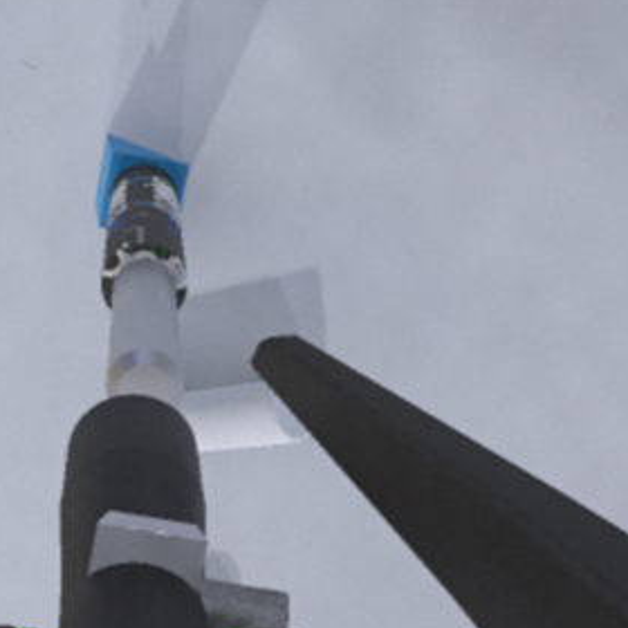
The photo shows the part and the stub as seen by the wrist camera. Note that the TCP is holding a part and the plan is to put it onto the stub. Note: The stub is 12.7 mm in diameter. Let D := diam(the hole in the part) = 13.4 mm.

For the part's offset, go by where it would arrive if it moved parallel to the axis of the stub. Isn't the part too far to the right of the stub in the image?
No
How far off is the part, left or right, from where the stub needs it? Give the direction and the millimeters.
1.8 mm left
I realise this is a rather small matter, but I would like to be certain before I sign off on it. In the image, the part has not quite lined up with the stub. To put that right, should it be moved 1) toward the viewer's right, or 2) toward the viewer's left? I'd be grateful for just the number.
1
